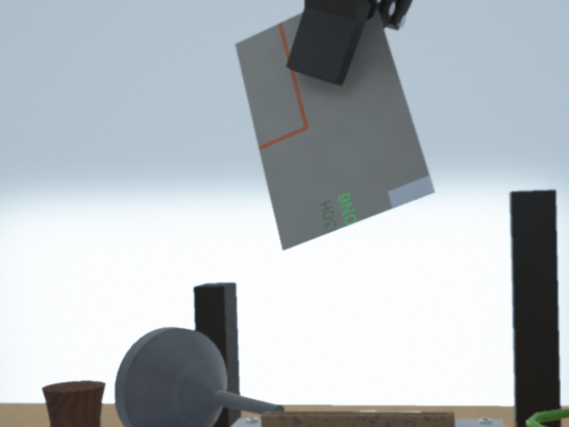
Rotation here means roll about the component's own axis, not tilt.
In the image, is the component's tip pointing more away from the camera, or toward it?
Toward
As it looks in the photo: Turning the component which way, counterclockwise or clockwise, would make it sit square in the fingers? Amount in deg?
2.2° counterclockwise
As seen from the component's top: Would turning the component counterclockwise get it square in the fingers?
No
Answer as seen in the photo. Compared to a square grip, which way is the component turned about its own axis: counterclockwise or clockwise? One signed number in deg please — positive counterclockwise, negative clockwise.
-2.2
